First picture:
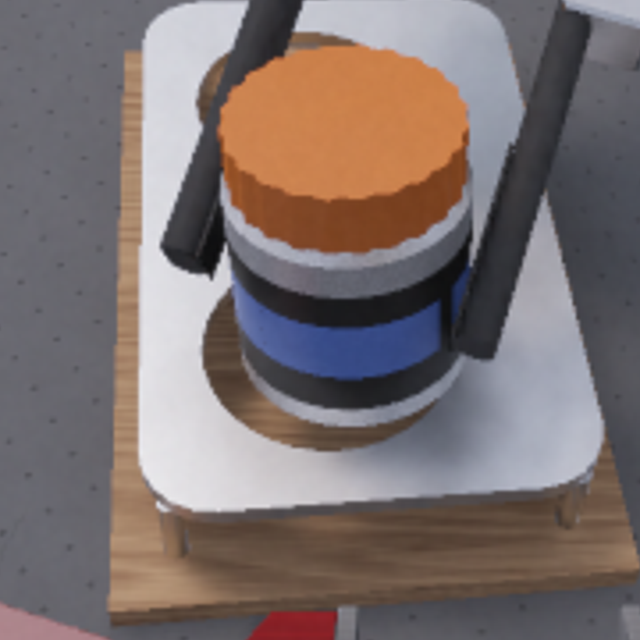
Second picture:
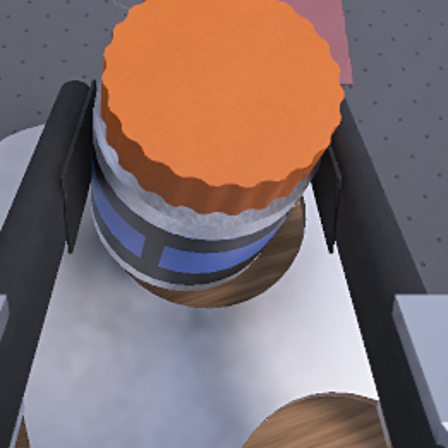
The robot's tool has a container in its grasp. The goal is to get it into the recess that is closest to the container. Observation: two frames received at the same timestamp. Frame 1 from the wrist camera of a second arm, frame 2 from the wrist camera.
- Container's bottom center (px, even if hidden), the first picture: [355, 344]
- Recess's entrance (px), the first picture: [328, 345]
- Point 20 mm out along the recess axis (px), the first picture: [330, 279]
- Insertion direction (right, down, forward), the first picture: [-0.07, 0.66, 0.74]
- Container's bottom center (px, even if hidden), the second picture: [183, 199]
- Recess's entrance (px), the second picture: [205, 204]
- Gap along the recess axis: 2.3 mm
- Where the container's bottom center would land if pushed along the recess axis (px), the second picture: [182, 203]
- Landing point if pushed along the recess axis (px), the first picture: [354, 352]

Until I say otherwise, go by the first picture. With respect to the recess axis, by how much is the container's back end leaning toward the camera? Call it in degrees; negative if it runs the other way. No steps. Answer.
-4.9

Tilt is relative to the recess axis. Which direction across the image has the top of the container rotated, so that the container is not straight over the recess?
Left

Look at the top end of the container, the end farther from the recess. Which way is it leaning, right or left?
Left

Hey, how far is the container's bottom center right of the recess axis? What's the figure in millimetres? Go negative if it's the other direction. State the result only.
+5.3

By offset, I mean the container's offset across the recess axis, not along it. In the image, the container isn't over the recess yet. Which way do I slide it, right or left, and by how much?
Left, 5.3 mm

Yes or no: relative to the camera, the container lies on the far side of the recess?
No

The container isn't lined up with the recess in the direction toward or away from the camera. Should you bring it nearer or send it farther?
Farther
